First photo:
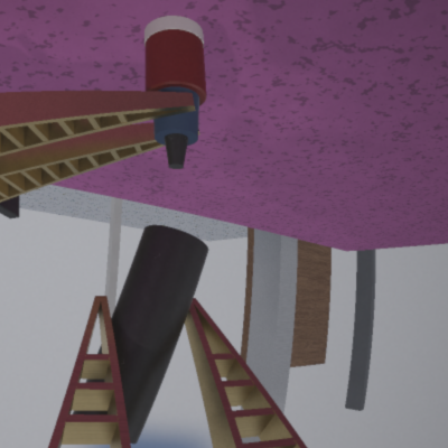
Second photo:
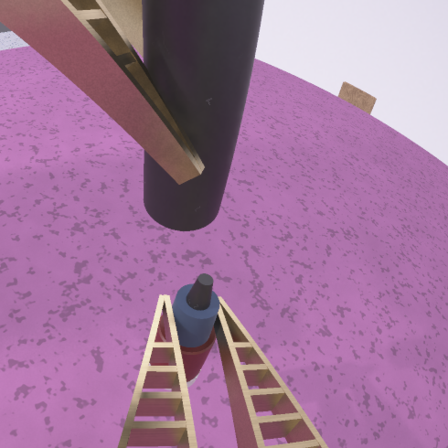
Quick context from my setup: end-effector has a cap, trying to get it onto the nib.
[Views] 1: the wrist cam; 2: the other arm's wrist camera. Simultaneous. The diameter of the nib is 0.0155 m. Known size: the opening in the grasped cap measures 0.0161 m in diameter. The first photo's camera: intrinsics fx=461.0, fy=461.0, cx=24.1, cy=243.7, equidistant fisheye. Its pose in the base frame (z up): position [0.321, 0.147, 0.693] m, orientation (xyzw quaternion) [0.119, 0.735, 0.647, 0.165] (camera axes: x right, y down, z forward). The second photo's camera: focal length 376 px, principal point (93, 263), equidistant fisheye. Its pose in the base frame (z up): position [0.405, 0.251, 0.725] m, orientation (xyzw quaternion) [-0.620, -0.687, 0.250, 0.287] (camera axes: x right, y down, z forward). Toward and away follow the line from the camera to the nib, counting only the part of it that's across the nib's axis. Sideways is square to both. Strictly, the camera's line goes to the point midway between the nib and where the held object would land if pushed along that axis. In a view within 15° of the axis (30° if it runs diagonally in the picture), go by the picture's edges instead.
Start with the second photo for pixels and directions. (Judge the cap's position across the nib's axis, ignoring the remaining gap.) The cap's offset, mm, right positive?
-11.6 mm

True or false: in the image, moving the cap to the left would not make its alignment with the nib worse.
False

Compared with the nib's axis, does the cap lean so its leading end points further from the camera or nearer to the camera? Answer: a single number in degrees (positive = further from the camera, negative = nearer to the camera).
16.0

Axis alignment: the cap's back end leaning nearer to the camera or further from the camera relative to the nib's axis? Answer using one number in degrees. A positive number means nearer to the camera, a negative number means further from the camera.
16.0

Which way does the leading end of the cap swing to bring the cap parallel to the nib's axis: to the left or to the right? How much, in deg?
Left, 1.2°

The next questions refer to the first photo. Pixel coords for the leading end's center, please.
(176, 239)

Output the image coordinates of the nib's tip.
(176, 166)

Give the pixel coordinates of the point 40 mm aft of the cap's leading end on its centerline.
(124, 380)

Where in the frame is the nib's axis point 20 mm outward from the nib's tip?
(174, 230)

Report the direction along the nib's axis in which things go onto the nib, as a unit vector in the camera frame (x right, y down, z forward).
[0.11, -0.98, 0.16]

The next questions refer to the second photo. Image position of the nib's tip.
(205, 279)

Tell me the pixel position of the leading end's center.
(181, 200)

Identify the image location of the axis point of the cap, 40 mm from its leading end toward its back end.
(198, 50)

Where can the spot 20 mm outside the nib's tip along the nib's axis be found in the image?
(223, 225)

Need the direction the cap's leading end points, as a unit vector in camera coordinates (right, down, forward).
[0.10, 0.51, 0.86]

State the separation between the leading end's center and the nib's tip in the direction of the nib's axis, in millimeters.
25.1 mm

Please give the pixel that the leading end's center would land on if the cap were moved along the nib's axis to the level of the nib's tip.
(165, 272)

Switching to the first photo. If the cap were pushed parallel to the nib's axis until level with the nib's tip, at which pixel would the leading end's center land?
(178, 152)
